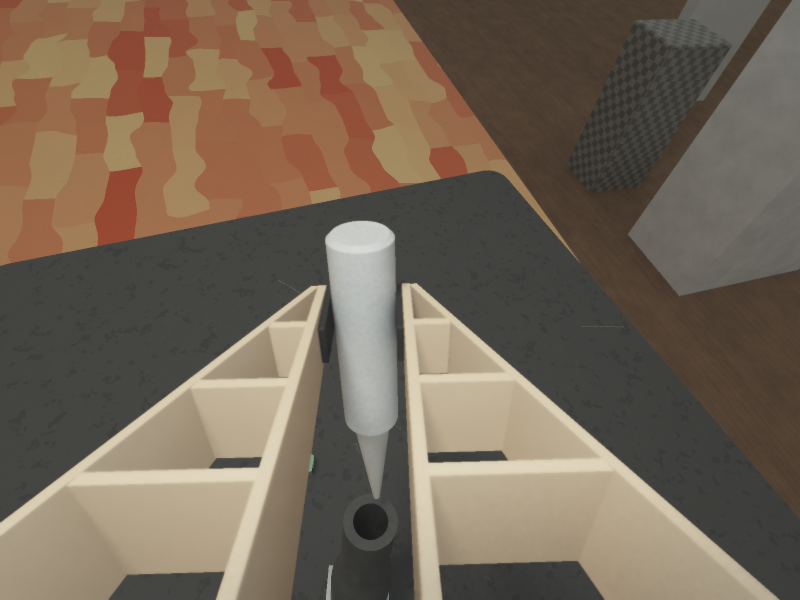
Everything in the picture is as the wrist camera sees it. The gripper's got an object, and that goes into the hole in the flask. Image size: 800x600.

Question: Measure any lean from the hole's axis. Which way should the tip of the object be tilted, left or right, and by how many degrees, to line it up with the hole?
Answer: Left, 8 degrees
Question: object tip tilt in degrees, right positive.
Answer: 8
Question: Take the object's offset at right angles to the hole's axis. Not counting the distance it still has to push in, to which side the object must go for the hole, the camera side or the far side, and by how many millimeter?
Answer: To the camera side, 4.3 mm.
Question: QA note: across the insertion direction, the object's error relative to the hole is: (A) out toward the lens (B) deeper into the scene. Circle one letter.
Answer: B
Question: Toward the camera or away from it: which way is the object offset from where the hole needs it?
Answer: Away
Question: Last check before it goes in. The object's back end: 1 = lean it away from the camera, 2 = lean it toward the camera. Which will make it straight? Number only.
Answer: 2
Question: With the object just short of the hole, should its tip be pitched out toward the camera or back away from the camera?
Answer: Back away from the camera
